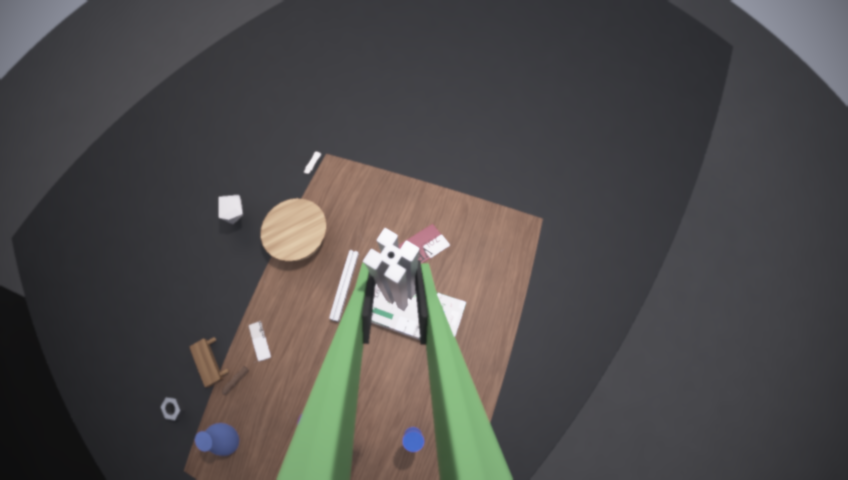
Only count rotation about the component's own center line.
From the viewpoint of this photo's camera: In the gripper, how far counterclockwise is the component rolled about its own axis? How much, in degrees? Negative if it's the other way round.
-31
